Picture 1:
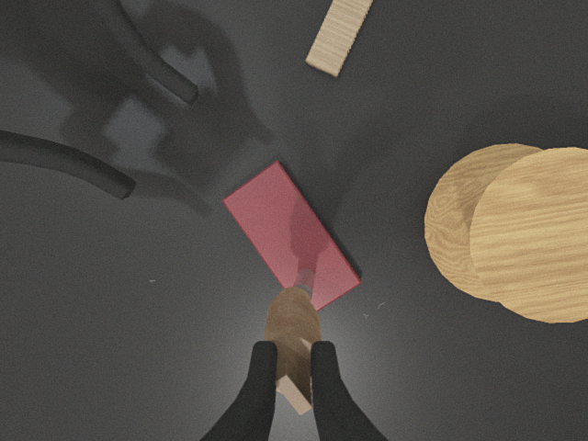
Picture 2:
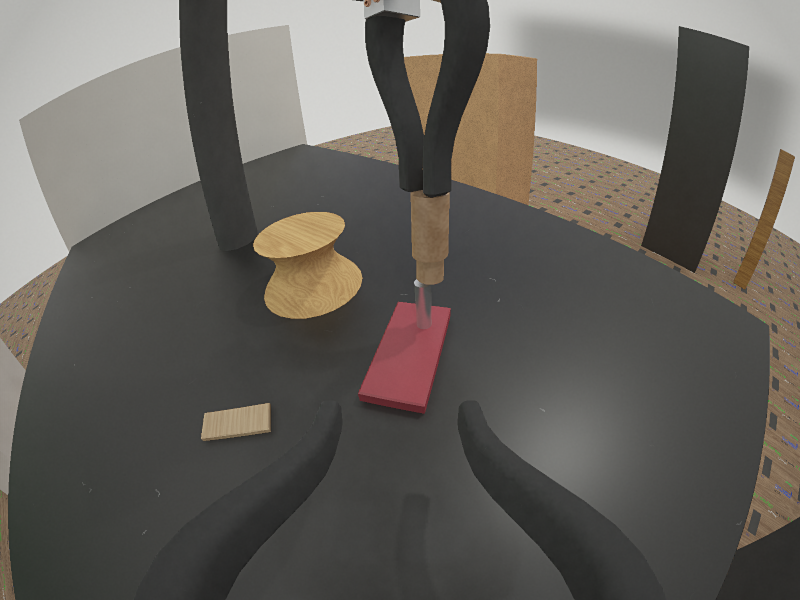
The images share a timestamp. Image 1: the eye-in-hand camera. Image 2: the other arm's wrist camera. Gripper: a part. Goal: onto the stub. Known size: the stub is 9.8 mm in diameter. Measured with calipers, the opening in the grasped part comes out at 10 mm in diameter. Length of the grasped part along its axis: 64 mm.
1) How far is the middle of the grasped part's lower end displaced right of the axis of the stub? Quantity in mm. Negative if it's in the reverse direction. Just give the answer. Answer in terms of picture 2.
4.4

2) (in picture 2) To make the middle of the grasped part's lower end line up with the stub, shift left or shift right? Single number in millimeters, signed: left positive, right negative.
4.4

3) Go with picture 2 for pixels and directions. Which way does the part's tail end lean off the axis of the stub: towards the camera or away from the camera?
away

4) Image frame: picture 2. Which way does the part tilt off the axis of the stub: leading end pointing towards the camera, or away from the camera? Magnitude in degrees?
towards, 8°

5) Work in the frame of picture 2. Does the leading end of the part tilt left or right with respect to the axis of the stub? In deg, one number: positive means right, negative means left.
-2
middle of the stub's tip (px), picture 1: [301, 294]
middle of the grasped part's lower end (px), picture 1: [293, 302]
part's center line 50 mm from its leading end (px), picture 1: [293, 367]
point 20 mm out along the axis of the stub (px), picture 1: [298, 308]
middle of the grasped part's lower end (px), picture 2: [430, 278]
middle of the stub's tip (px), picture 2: [422, 282]
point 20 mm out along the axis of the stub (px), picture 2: [421, 253]
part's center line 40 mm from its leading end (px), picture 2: [430, 210]
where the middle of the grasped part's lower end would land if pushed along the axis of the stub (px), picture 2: [430, 282]
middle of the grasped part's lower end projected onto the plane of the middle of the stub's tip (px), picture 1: [294, 300]
